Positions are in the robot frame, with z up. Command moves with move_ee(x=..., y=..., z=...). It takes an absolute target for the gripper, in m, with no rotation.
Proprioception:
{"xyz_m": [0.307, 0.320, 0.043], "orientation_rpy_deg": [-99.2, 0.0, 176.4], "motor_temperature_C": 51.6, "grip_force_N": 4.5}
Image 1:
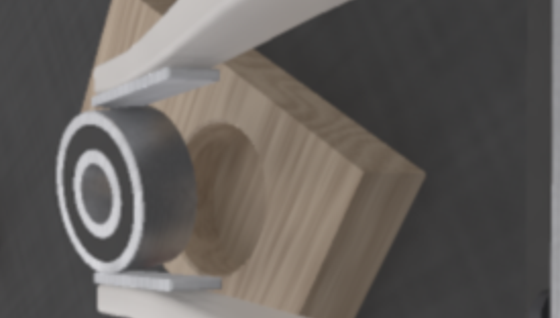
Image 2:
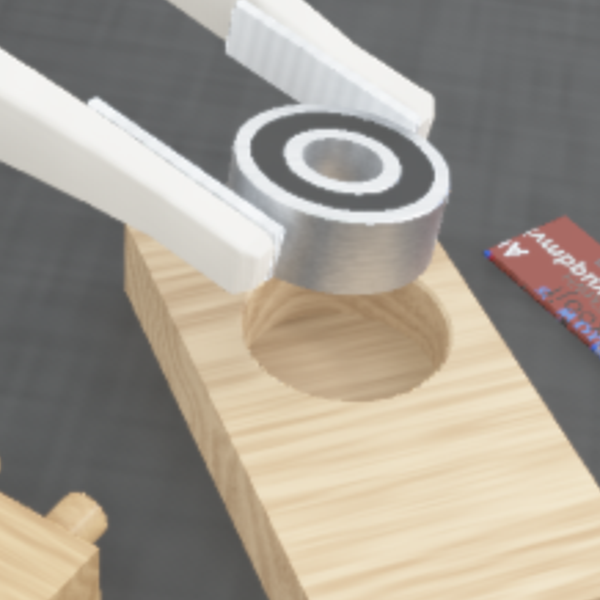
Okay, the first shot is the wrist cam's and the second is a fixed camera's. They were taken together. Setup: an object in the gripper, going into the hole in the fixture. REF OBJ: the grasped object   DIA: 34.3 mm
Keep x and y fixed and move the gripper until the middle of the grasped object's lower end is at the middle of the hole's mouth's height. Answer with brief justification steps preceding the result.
Now at [0.307, 0.320, 0.043]
Move by [0.000, 0.000, -0.020]
x: 0.307 + 0.000 = 0.307
y: 0.320 + 0.000 = 0.320
z: 0.043 - 0.020 = 0.023
=> move_ee(x=0.307, y=0.320, z=0.023)

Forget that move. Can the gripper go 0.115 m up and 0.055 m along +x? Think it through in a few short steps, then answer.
Now at [0.307, 0.320, 0.043]
Move by [0.055, 0.000, 0.115]
x: 0.307 + 0.055 = 0.362
y: 0.320 + 0.000 = 0.320
z: 0.043 + 0.115 = 0.158
=> move_ee(x=0.362, y=0.320, z=0.158)

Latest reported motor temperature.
51.6 C
